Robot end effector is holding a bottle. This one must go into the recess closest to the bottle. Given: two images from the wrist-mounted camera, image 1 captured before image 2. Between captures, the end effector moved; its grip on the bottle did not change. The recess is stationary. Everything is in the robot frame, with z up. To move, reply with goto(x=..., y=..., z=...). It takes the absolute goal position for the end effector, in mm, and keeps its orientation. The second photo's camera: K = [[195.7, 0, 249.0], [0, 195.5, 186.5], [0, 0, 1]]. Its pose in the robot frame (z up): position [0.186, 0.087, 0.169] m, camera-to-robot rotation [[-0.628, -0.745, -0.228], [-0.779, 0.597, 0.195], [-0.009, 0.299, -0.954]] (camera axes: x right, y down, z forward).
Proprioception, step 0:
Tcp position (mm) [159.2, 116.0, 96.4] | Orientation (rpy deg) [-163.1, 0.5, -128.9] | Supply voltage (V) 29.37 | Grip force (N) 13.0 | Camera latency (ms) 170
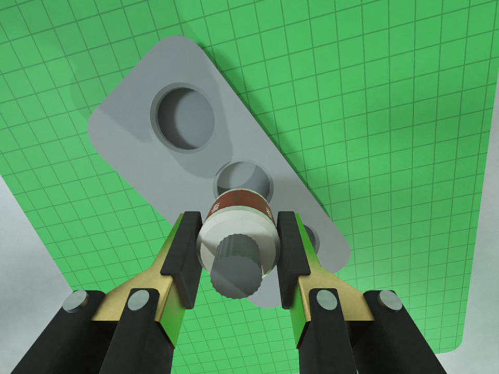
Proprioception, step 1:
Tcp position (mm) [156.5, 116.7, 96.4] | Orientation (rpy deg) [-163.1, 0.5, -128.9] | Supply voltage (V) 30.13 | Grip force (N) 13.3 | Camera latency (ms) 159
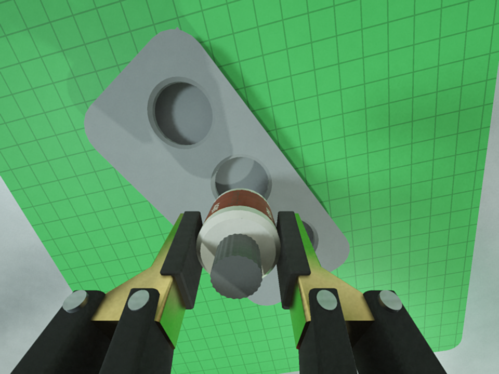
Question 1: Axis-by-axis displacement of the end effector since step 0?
[-2.7, 0.7, 0.0]
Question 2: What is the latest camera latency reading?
159 ms
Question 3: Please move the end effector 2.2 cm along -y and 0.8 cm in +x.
goto(x=164.5, y=94.7, z=96.4)
